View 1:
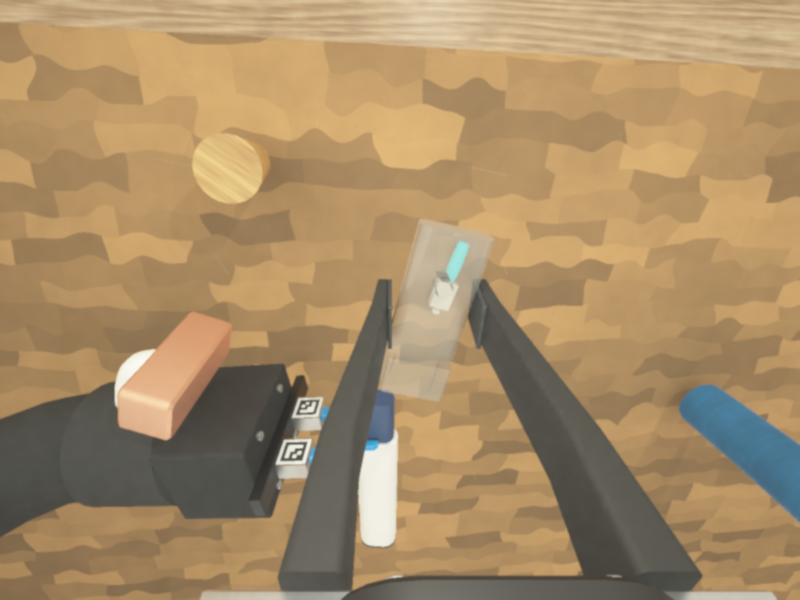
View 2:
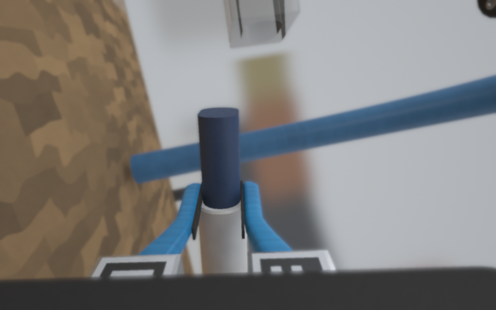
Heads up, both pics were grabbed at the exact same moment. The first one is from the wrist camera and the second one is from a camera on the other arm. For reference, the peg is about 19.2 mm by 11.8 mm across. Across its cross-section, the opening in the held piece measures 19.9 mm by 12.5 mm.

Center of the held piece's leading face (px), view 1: (408, 383)
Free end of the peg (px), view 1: (375, 397)
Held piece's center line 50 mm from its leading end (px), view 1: (440, 283)
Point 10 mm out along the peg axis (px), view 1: (375, 382)
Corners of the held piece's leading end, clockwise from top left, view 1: (379, 365), (435, 376), (440, 402), (379, 391)
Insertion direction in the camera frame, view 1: [0.00, 0.86, 0.50]
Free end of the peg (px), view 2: (218, 111)
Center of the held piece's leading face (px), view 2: (260, 33)
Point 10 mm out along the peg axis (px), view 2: (217, 76)
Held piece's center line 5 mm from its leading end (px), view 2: (258, 17)
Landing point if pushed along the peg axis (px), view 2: (260, 103)
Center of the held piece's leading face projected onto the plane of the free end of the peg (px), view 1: (407, 419)
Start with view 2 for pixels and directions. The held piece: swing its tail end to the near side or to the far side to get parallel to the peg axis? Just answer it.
Near side
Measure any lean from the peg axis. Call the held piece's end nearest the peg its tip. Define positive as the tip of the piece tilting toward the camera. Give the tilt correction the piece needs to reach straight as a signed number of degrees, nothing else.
-13
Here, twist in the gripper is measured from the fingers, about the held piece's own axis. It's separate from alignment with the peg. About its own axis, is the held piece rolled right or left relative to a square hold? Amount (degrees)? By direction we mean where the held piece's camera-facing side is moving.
Right, 1°
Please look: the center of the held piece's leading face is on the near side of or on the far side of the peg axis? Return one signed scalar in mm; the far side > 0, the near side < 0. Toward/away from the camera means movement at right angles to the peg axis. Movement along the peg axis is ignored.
+17
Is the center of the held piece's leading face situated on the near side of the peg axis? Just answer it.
No
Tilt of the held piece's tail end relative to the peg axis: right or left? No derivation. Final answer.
Left
